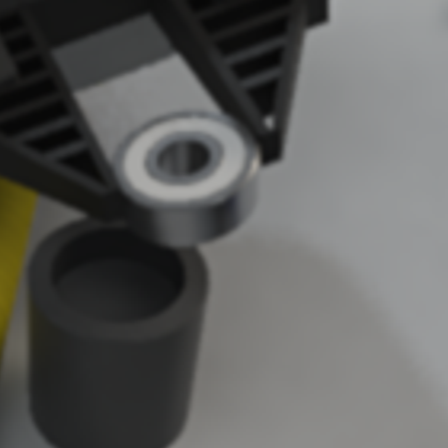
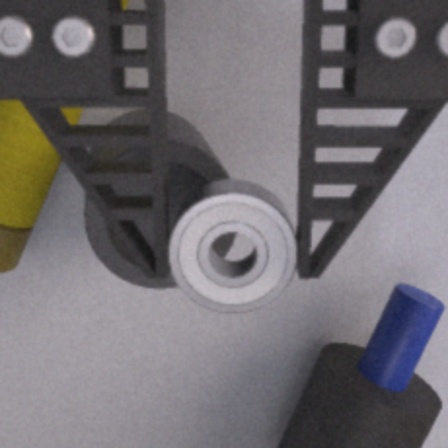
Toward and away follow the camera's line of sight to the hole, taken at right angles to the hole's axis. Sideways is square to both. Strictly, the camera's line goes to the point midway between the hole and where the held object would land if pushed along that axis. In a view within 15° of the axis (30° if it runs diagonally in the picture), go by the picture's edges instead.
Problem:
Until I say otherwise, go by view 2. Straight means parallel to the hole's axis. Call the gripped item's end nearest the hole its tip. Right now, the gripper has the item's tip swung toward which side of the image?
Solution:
Right

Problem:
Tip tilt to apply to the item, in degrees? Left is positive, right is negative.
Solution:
+10°

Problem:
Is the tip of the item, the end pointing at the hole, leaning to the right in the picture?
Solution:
Yes

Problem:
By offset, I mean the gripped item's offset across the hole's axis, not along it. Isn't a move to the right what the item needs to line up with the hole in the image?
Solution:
No

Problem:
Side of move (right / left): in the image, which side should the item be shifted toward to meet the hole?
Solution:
Left

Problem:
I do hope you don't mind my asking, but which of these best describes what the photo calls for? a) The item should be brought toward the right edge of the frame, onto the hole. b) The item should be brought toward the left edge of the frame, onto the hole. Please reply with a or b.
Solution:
b

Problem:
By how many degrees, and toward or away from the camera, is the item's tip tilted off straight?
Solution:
4 degrees, away from the camera.

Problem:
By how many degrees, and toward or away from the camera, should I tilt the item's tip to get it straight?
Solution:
4 degrees, toward the camera.

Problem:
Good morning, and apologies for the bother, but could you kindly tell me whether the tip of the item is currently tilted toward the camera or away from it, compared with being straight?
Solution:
Away
